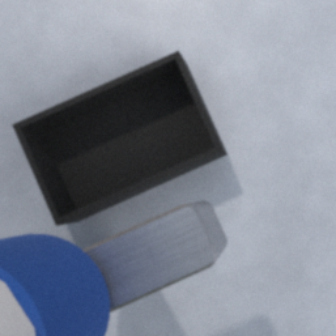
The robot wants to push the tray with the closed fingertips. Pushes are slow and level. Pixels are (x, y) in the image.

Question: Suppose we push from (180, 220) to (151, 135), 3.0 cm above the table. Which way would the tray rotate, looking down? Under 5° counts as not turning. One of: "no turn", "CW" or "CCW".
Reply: CCW
